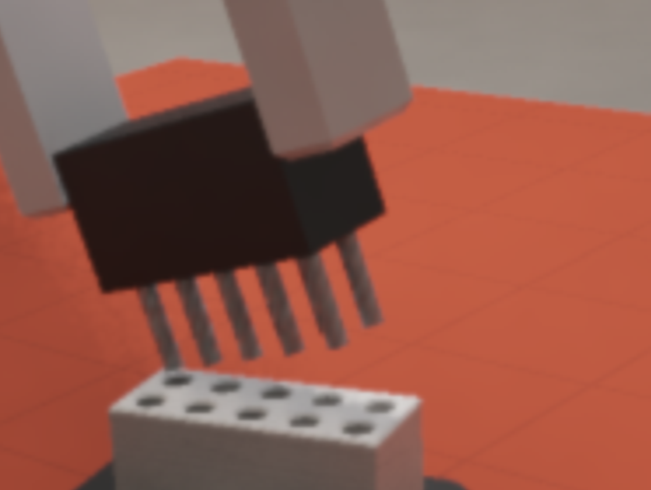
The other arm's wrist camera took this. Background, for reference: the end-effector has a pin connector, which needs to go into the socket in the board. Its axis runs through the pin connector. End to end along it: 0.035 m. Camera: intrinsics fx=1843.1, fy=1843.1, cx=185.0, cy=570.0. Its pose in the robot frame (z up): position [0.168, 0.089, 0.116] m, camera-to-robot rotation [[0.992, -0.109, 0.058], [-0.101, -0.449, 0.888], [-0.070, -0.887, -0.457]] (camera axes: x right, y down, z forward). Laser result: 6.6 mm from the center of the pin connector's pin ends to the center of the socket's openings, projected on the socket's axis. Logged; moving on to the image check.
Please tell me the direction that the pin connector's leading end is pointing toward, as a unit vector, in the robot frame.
[0.25, -0.17, -0.95]
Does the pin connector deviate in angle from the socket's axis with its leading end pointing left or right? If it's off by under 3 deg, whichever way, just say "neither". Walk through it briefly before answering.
Leading end at (270, 347)
30 mm back along its center line: (201, 142)
If it were straight, that would be at (259, 136)
The difference has a component of 59.6 px left
At about 7.4 px/mm, that's 59.6 / 7.4 = 8.1 mm
Its back end leans asin(8.1 / 30) = 16° that way, so its leading end points right
=> Right
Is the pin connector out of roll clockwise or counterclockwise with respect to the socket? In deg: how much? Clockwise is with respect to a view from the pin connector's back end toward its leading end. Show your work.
Across its leading end, its midline runs from (185, 358) to (365, 334)
Matched to the socket, that would run from (169, 369) to (380, 323)
So it's rolled about 14° clockwise
=> 14 deg clockwise
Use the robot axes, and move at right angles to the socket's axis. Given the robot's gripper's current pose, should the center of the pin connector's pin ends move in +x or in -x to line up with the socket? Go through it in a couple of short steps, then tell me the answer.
Move right ≈ -1.5 mm, along [0.99, -0.12, 0.00]
Move away from the camera ≈ -4.4 mm, along [0.12, 0.99, 0.00]
x: -1.5 × 0.99 + -4.4 × 0.12 = -2.0 mm
=> -x
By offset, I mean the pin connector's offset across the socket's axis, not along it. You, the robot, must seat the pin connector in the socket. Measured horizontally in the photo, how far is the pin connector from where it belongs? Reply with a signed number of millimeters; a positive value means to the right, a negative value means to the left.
+1.5 mm
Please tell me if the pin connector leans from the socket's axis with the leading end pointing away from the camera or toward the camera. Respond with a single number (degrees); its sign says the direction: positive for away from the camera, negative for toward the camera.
-8
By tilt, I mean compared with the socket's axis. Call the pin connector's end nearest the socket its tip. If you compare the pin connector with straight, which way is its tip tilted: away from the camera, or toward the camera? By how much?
Toward the camera, 8 degrees
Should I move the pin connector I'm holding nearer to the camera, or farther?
I should move it nearer.
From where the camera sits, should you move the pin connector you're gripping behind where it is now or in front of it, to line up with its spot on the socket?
In front
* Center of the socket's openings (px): (263, 402)
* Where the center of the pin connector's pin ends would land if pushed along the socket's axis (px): (273, 390)
